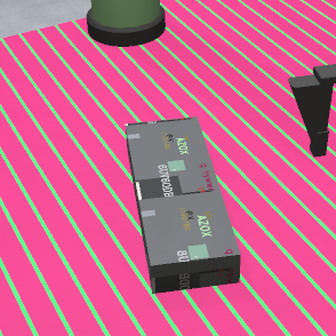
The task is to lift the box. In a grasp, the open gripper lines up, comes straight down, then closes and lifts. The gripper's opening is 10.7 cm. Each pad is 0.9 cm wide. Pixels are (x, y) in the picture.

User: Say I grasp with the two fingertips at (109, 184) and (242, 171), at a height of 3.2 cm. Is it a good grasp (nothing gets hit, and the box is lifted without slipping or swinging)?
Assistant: No.
